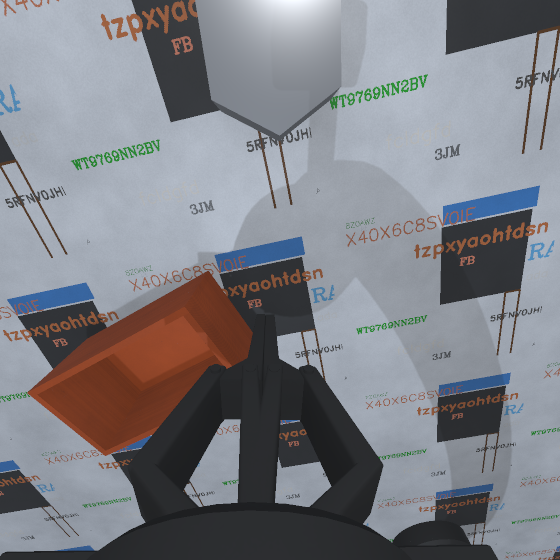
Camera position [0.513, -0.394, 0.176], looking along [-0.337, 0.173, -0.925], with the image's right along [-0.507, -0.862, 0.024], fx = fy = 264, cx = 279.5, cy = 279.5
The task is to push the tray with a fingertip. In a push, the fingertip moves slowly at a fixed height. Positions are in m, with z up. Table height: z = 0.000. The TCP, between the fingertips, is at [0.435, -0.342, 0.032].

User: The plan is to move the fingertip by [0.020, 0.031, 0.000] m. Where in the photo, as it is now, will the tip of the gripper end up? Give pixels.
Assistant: [206, 329]

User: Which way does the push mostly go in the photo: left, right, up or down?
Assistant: left

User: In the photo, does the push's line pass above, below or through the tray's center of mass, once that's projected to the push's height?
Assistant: Above it

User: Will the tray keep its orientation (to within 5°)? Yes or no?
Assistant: No
